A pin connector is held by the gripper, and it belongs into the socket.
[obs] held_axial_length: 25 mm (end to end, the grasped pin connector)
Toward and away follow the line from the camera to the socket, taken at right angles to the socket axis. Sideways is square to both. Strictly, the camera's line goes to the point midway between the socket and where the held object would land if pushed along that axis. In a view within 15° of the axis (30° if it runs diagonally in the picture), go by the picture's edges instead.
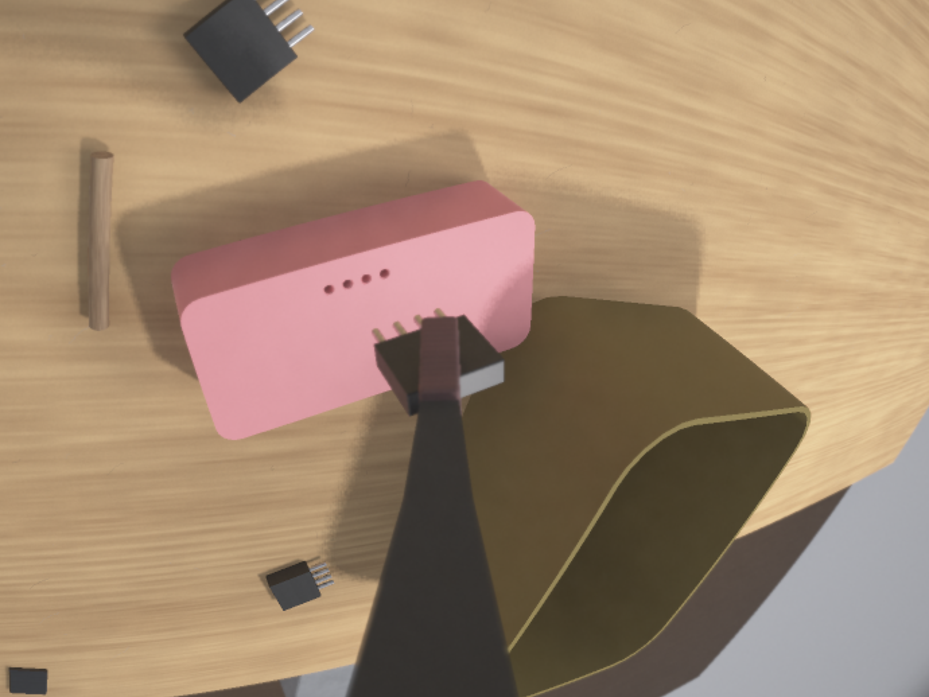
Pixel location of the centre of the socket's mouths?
(356, 281)

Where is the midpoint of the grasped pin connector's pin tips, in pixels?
(406, 321)

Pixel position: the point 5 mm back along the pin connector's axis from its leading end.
(415, 333)

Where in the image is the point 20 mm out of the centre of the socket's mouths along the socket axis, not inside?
(385, 322)

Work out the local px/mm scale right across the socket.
3.9

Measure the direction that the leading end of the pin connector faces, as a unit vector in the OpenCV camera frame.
[-0.42, -0.51, 0.75]

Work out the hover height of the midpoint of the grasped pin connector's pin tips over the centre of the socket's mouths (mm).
26 mm

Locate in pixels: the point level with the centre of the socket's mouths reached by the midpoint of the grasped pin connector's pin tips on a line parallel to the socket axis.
(366, 268)

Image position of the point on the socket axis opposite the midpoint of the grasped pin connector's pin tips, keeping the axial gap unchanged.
(395, 335)

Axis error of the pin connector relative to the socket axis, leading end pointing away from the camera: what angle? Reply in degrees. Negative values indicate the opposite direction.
0.0

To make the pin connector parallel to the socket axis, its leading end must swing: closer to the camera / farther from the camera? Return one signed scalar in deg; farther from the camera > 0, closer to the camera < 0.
0.0

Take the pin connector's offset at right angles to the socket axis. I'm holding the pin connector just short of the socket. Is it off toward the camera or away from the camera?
It's off toward the camera.

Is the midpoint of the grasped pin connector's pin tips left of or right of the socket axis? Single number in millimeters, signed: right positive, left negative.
4

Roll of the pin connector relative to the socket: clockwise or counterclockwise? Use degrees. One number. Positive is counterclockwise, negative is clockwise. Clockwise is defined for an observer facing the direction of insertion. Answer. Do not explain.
0.9

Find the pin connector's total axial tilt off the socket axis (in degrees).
0.0°
